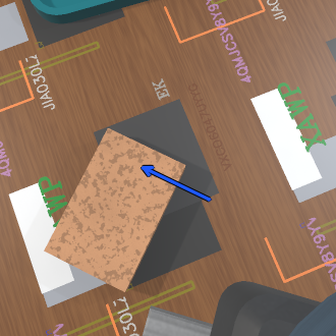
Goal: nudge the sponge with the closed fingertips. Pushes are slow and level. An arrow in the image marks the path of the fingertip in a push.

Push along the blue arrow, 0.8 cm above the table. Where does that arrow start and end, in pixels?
From [209, 199] to [143, 167]

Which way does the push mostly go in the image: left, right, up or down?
left

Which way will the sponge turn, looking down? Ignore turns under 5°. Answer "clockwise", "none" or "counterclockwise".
counterclockwise
